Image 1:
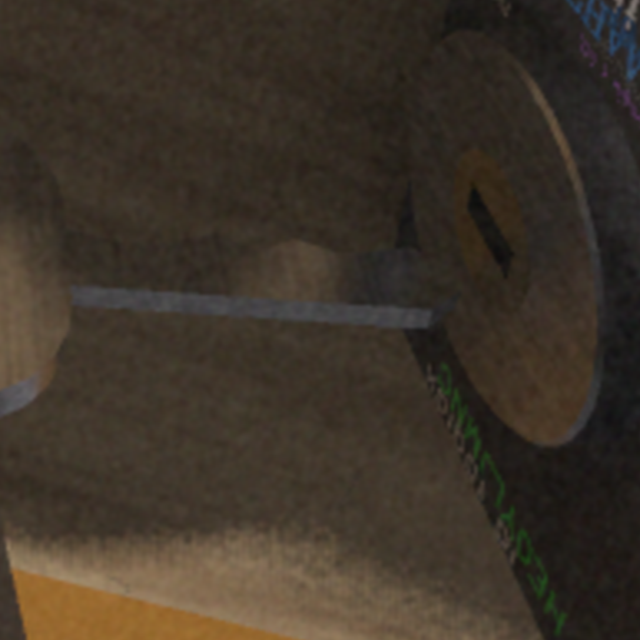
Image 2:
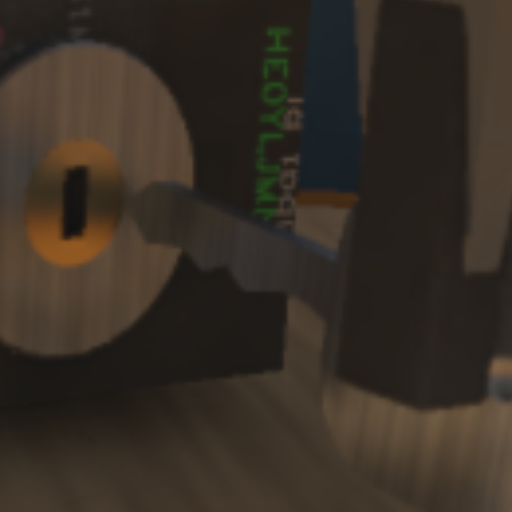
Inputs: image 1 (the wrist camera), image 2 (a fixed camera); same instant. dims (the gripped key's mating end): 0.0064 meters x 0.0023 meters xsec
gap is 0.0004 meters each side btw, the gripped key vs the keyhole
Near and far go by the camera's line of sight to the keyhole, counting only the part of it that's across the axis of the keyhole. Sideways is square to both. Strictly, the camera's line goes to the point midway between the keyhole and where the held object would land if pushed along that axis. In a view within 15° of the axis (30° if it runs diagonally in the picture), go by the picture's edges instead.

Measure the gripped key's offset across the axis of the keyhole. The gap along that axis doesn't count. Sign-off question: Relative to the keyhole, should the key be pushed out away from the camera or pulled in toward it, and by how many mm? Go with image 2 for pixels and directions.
In toward the camera, 7 mm

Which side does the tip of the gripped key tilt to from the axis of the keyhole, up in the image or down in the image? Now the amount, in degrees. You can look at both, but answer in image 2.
7 deg up

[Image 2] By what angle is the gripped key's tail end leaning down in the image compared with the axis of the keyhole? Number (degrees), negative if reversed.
7

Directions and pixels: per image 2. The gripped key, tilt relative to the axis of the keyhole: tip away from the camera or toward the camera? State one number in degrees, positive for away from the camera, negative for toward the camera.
4

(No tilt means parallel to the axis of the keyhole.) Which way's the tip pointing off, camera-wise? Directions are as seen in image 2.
Away from the camera.
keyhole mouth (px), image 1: (489, 230)
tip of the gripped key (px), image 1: (454, 288)
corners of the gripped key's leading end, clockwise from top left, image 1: (454, 269), (462, 289), (454, 308), (446, 288)
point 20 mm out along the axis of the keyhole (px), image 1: (238, 252)
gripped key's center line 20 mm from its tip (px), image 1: (210, 272)
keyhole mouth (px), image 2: (74, 202)
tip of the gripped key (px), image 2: (141, 204)
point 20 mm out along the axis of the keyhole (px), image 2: (214, 234)
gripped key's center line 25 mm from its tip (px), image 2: (297, 276)
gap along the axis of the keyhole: 1 mm
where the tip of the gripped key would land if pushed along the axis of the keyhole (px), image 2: (133, 202)
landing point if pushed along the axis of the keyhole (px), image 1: (470, 287)
